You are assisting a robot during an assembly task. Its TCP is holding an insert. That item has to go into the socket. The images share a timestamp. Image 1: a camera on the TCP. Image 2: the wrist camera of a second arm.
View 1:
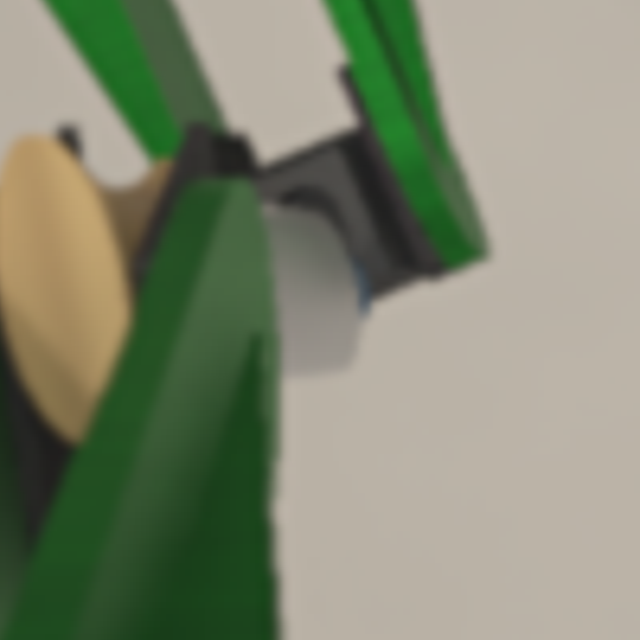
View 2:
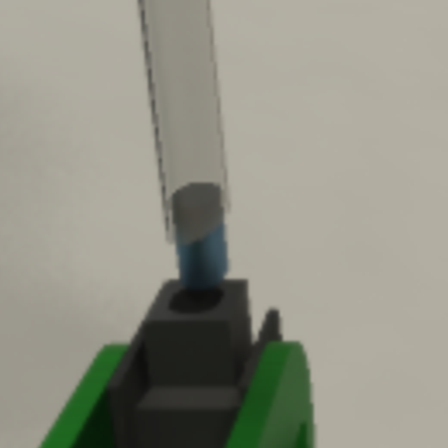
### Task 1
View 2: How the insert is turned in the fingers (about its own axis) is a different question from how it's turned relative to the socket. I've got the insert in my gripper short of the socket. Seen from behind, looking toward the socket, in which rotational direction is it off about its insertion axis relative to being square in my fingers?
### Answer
Counter-clockwise

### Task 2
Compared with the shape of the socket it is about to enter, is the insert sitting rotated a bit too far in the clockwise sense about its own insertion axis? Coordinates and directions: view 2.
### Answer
Yes

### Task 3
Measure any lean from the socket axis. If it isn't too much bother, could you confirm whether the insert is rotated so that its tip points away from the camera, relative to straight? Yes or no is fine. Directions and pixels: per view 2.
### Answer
Yes

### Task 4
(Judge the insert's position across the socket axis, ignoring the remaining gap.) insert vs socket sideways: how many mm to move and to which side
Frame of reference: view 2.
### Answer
1.1 mm, left

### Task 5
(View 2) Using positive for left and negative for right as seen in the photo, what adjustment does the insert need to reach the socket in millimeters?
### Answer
+1.1 mm

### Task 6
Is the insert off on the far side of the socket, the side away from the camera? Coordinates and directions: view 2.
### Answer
Yes
